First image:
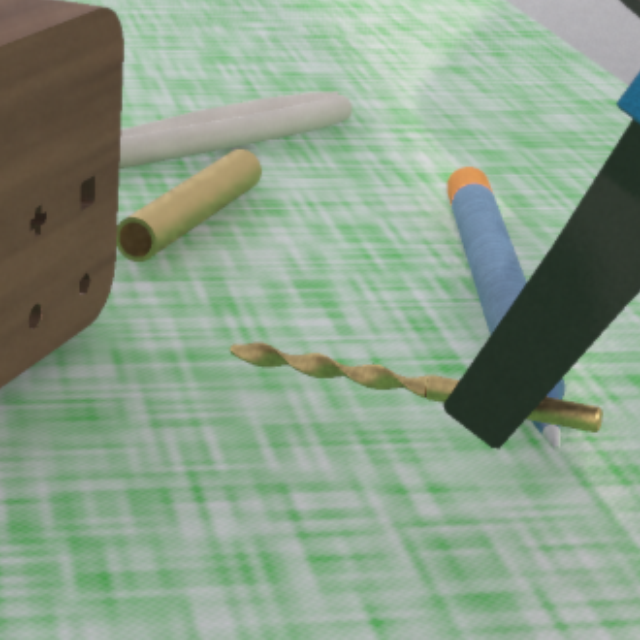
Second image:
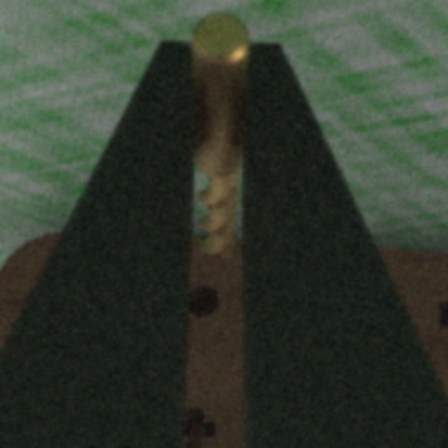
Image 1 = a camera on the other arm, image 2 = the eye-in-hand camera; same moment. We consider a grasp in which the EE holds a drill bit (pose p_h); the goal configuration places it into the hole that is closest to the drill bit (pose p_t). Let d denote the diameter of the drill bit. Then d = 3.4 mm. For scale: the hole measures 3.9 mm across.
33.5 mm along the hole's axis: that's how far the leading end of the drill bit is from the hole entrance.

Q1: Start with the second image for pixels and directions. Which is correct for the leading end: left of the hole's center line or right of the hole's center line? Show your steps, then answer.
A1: Leading end at [216, 248], hole at [203, 301]
Gap along the axis ≈ 33.5 mm
Pushed straight in, it lands at [215, 326]
Its miss has a component of 12.5 px right
Scale that way ≈ 8.25 px/mm
Offset = 12.5 / 8.25 = 1.5 mm
Final answer: Right
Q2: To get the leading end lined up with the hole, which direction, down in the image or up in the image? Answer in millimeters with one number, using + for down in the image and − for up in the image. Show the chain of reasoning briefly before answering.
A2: Leading end at [216, 248], hole at [203, 301]
Gap along the axis ≈ 33.5 mm
Pushed straight in, it lands at [215, 326]
Its miss has a component of 25.6 px down in the image
Scale that way ≈ 8.14 px/mm
Offset = 25.6 / 8.14 = 3.1 mm
Final answer: -3.1
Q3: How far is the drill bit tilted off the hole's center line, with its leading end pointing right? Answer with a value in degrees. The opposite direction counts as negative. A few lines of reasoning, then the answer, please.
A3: Leading end at [216, 248]
50 mm back along its center line: [220, 51]
If it were straight, that would be at [220, 21]
The difference has a component of 0.5 px right
At about 16.28 px/mm, that's 0.5 / 16.28 = 0.0 mm
Its tail end leans asin(0.0 / 50) = 0° that way
Final answer: 0
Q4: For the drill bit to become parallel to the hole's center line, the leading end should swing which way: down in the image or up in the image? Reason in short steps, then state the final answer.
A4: Leading end at [216, 248]
50 mm back along its center line: [220, 51]
If it were straight, that would be at [220, 21]
The difference has a component of 30.0 px down in the image
At about 14.7 px/mm, that's 30.0 / 14.7 = 2.0 mm
Its tail end leans asin(2.0 / 50) = 2° that way, so its leading end points up in the image
Final answer: Down
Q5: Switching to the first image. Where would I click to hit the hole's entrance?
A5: [35, 316]
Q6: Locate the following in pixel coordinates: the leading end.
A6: [234, 349]
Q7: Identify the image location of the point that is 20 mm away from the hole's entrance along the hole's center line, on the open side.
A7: [154, 345]
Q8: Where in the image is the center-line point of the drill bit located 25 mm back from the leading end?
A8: [400, 381]
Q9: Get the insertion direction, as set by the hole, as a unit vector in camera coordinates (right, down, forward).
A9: [-0.91, -0.16, 0.38]
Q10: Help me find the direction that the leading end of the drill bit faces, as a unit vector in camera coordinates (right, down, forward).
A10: [-0.91, -0.12, 0.40]
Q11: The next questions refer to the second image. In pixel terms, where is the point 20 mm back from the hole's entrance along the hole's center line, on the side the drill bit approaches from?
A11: [202, 255]
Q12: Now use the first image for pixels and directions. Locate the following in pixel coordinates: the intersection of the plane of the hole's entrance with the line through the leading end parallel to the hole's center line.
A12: [30, 301]
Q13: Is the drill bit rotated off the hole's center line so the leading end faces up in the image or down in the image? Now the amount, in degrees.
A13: 2 degrees down
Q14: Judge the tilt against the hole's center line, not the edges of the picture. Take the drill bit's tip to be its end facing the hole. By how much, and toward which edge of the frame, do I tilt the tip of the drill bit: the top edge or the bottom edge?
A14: 2° toward the top edge
